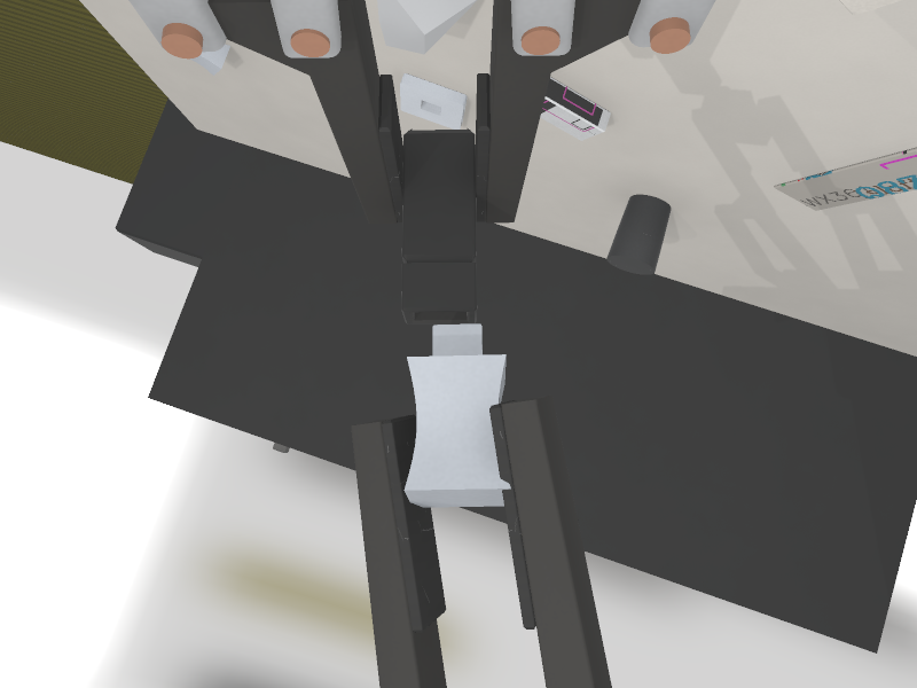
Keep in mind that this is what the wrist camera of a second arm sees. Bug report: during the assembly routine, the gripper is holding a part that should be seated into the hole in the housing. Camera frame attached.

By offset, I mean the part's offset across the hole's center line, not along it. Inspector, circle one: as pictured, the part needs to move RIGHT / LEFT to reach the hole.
Left
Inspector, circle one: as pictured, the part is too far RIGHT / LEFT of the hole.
Right
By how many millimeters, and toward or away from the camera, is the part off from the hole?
2.2 mm toward the camera.
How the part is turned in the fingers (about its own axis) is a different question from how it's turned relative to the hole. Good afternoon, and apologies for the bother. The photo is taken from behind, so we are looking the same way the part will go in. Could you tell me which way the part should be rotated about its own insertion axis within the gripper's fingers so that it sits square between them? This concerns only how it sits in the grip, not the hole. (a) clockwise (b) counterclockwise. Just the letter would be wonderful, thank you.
b
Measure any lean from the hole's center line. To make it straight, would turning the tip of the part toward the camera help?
Yes
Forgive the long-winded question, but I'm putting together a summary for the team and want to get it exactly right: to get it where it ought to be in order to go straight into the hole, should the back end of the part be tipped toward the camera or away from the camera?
Away
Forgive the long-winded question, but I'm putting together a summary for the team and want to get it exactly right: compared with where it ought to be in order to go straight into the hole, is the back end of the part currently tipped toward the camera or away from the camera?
Toward
